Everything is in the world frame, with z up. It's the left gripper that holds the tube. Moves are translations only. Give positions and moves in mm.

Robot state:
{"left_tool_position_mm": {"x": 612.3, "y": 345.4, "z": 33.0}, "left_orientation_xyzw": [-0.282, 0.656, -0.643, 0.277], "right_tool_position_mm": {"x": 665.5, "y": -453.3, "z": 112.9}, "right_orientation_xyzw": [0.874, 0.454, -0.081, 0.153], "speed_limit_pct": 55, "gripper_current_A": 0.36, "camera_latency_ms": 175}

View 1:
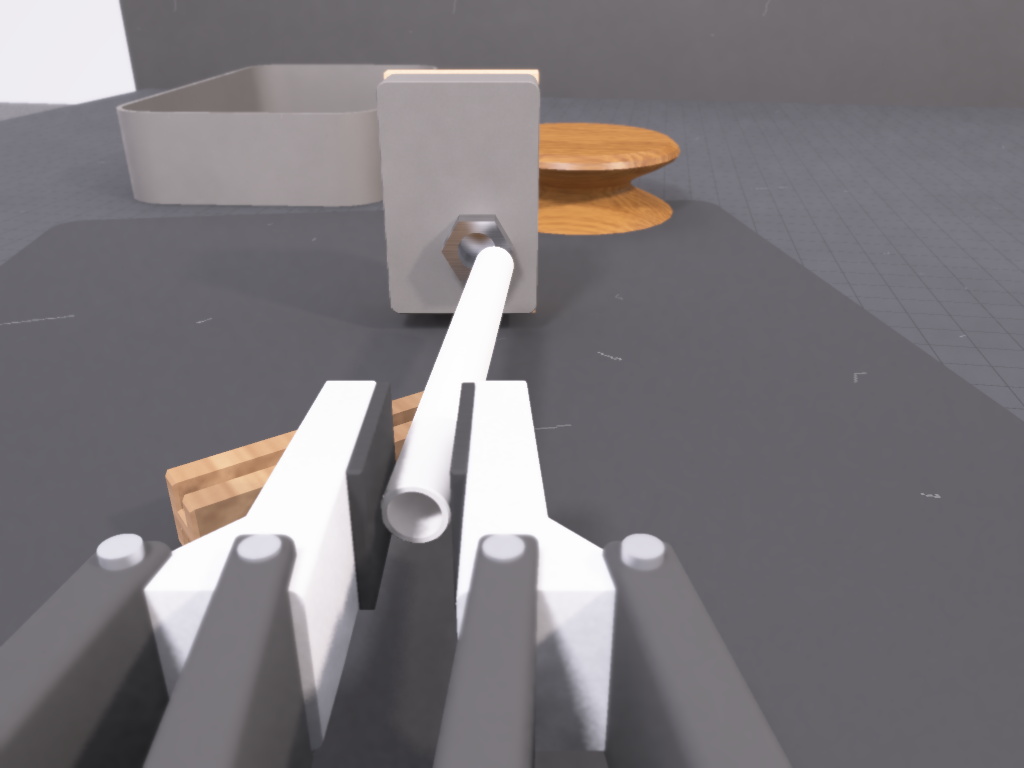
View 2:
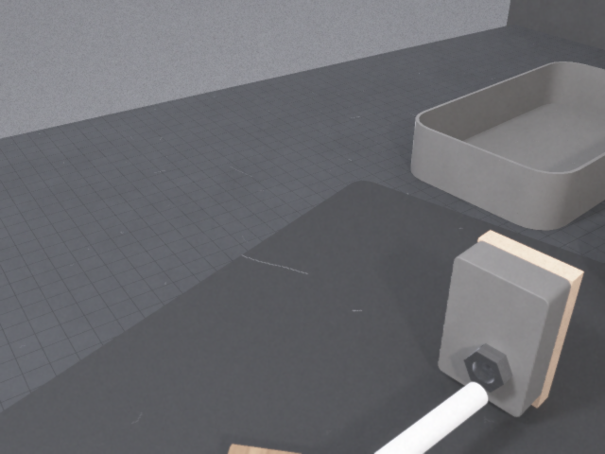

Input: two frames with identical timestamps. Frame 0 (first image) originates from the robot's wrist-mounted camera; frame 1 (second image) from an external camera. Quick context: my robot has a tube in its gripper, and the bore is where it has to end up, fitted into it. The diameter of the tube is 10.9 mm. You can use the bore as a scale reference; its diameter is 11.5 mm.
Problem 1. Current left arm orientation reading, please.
[-0.282, 0.656, -0.643, 0.277]
